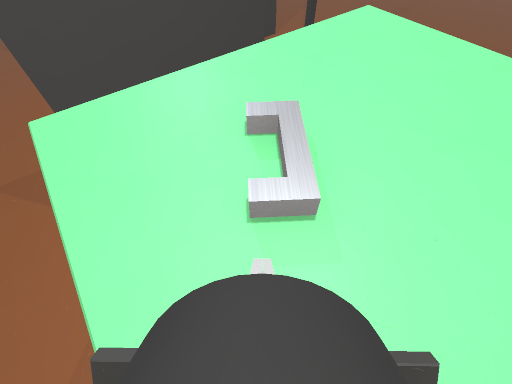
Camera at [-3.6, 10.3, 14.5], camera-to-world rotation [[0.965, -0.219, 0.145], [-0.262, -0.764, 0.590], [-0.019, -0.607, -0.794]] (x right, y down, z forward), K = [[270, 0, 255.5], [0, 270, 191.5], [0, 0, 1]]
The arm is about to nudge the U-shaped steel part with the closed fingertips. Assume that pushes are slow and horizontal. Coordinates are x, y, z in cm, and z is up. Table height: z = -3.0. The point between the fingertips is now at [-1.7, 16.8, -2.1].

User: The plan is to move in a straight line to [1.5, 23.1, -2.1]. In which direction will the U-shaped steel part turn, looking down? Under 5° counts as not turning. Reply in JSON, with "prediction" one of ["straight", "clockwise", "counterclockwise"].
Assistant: {"prediction": "straight"}
